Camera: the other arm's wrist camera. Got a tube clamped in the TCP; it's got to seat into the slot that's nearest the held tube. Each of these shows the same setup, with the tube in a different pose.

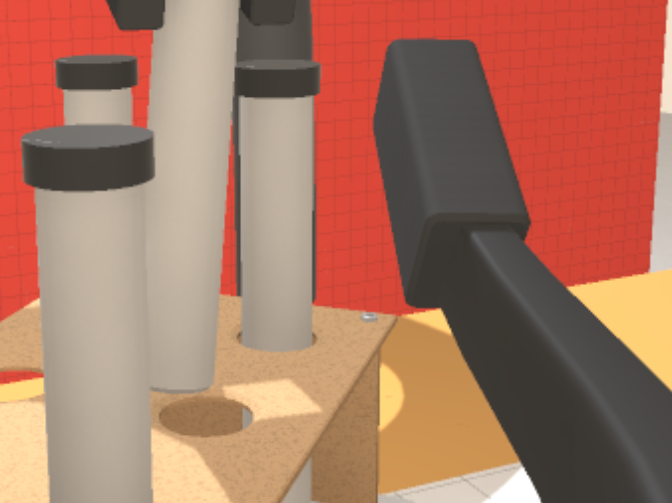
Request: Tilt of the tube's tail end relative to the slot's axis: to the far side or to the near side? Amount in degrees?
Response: 9.2° to the far side

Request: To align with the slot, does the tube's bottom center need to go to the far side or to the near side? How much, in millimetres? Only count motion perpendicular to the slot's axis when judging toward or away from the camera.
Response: 2.0 mm to the near side

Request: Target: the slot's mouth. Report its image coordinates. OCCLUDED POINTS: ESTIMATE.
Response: (206, 411)

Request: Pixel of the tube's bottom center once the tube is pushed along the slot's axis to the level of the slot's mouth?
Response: (172, 407)

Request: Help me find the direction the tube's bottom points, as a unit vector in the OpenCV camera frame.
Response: [-0.07, 1.00, 0.04]

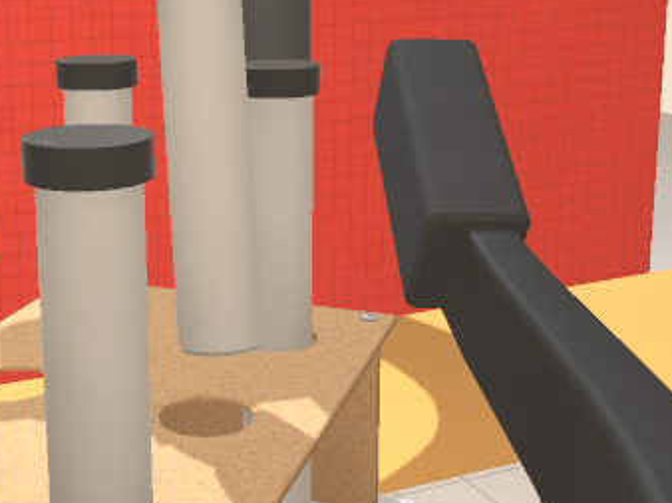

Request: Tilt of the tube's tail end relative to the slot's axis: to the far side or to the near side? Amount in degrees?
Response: 9.9° to the far side

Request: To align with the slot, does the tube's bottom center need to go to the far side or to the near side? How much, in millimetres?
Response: 0.3 mm to the near side

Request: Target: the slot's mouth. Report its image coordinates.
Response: (206, 411)

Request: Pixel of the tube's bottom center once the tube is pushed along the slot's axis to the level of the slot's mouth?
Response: (221, 410)

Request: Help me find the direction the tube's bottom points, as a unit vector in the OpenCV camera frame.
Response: [0.06, 1.00, 0.02]

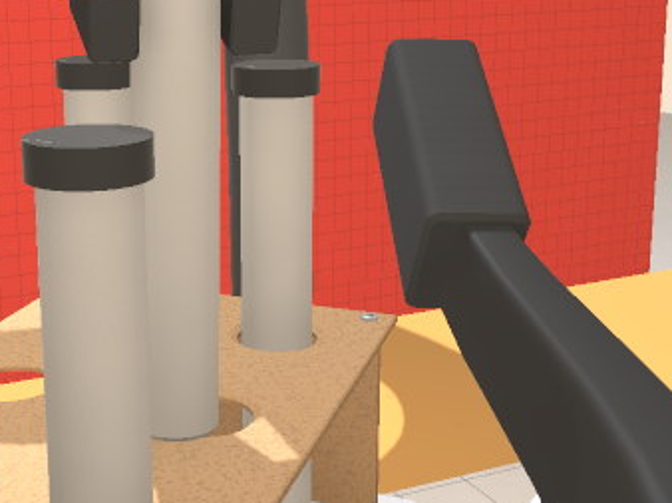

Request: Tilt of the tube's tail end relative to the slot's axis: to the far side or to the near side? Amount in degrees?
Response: 3.7° to the far side

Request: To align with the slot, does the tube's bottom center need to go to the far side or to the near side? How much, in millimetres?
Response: 7.5 mm to the far side

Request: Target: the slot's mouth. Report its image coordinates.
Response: (206, 411)

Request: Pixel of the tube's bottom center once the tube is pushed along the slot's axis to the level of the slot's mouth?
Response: (175, 429)

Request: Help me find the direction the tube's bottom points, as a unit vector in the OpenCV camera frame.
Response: [0.00, 0.99, 0.13]

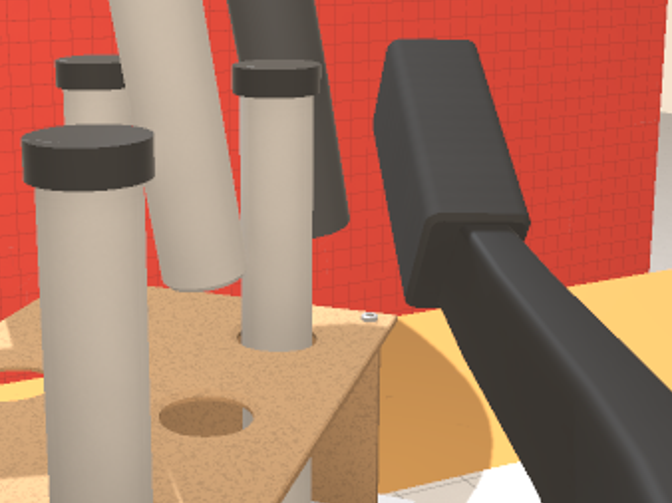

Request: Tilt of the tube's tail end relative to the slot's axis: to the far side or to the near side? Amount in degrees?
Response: 2.2° to the near side

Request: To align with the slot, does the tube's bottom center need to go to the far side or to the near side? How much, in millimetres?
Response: 2.7 mm to the far side

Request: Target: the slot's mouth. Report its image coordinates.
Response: (206, 411)

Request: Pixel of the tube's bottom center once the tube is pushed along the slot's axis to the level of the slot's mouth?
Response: (208, 417)

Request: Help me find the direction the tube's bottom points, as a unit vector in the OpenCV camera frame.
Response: [0.18, 0.96, 0.23]

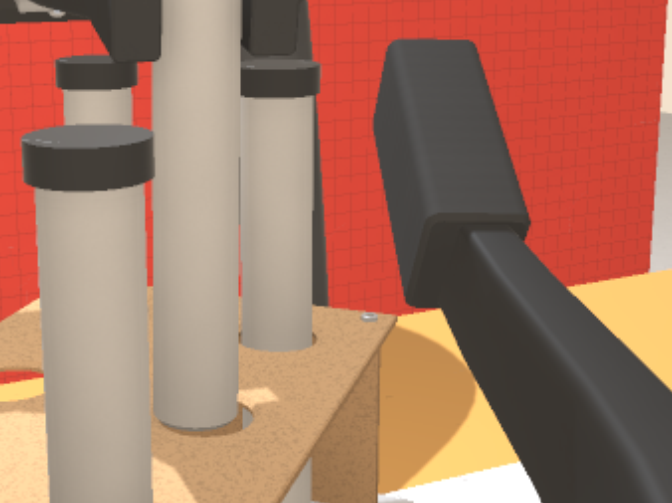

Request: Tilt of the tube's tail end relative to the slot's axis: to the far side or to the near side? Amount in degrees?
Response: 2.4° to the far side

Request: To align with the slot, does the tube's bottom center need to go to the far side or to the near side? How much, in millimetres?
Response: 2.9 mm to the far side

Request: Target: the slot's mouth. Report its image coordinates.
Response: (206, 411)

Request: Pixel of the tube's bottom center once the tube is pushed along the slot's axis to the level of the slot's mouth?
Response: (195, 418)

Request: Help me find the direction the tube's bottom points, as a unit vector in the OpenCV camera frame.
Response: [0.00, 0.99, 0.16]

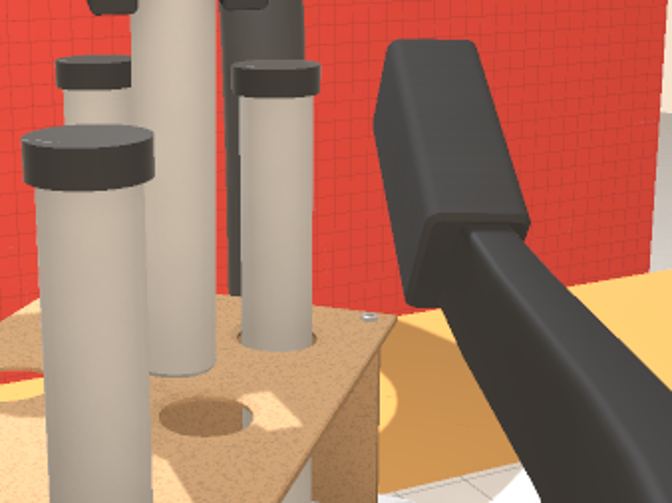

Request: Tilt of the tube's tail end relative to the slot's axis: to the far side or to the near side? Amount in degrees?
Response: 4.5° to the far side

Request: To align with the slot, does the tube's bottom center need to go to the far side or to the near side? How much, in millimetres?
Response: 4.4 mm to the near side

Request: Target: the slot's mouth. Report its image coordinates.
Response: (206, 411)

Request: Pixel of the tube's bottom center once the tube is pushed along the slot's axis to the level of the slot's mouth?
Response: (175, 402)

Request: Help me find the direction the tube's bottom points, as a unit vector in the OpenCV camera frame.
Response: [0.00, 0.99, 0.12]

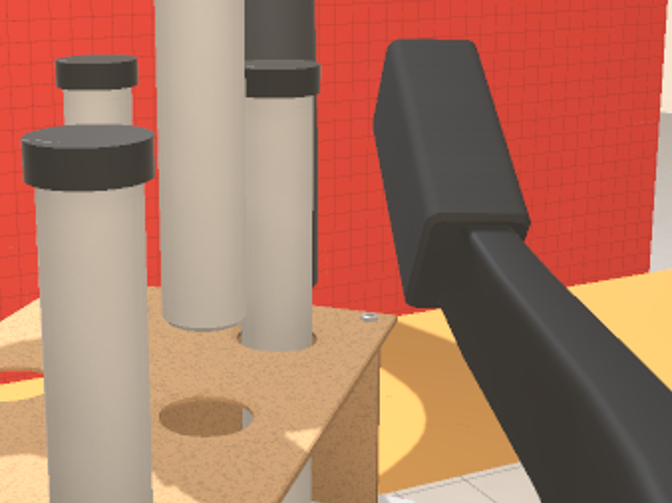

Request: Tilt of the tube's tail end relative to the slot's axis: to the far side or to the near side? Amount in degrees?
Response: 0.0°

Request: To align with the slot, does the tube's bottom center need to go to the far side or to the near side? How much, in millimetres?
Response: 0.0 mm

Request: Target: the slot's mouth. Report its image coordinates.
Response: (206, 411)

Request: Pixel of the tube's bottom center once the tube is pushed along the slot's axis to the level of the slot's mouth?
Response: (206, 411)

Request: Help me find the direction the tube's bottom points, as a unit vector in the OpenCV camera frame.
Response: [0.02, 0.98, 0.20]

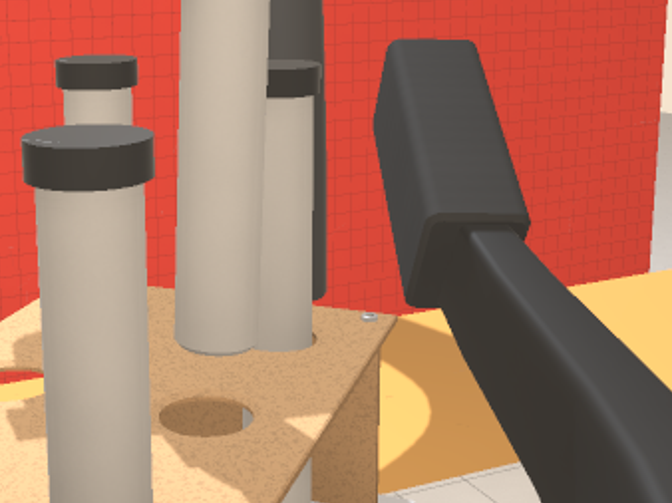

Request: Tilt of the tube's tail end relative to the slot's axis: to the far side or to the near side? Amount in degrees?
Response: 0.9° to the far side

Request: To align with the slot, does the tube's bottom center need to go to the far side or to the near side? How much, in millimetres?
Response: 1.9 mm to the near side

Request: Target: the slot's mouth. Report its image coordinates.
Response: (206, 411)

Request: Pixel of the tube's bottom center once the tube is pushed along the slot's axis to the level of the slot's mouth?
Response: (216, 407)

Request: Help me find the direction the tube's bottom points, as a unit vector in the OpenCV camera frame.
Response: [-0.02, 0.98, 0.18]
